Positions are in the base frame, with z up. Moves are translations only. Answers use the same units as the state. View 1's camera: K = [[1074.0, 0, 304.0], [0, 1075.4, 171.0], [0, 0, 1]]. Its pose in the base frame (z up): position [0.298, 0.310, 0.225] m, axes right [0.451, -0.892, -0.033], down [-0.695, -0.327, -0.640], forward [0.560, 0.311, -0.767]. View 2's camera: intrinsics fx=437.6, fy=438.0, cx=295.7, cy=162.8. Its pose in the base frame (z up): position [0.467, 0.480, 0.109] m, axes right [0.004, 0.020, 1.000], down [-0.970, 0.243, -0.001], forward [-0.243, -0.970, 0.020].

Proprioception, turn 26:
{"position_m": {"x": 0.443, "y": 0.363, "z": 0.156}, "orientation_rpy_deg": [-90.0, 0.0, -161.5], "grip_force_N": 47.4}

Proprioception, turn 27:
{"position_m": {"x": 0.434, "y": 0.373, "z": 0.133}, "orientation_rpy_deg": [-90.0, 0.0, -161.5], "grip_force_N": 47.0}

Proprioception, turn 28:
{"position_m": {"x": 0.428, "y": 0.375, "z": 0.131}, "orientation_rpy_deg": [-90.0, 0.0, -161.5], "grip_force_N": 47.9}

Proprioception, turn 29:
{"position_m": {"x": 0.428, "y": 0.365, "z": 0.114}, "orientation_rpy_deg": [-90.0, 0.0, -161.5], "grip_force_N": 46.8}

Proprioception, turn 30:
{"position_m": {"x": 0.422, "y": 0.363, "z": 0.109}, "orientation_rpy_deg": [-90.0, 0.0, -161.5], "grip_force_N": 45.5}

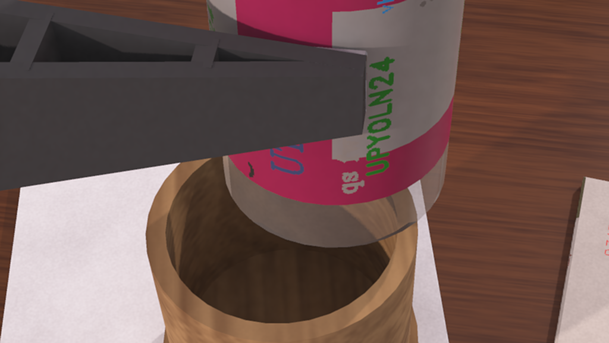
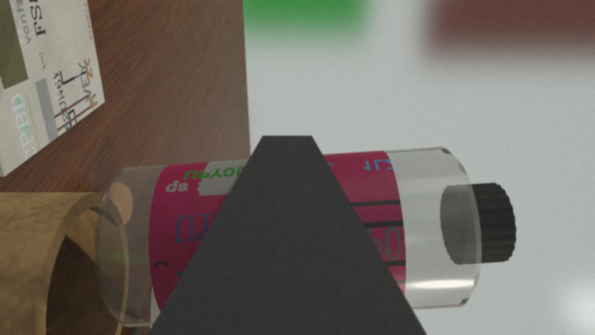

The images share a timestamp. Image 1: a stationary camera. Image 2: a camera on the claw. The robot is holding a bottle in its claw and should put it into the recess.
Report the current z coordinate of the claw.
0.109 m

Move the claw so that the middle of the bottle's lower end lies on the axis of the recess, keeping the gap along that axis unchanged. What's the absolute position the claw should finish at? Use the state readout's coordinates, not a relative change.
{"x": 0.411, "y": 0.369, "z": 0.109}

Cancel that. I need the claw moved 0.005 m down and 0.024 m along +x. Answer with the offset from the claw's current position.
{"x": 0.024, "y": 0.000, "z": -0.005}

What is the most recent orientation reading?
[-90.0, 0.0, -161.5]

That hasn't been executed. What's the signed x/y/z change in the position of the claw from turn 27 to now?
{"x": -0.012, "y": -0.010, "z": -0.024}
